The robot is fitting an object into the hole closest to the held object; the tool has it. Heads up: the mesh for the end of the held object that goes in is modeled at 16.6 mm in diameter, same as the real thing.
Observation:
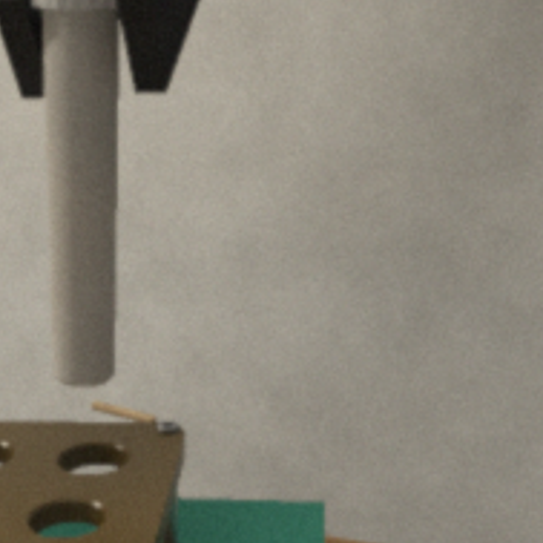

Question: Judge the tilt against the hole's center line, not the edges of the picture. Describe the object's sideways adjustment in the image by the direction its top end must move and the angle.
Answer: Left, 4°

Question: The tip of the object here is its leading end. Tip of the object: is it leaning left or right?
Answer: Left.

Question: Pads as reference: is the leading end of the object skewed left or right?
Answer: Left
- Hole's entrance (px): (93, 457)
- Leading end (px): (84, 375)
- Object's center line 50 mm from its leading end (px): (82, 170)
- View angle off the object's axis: 68°
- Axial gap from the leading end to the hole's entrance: 24.6 mm
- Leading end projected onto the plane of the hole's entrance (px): (90, 459)
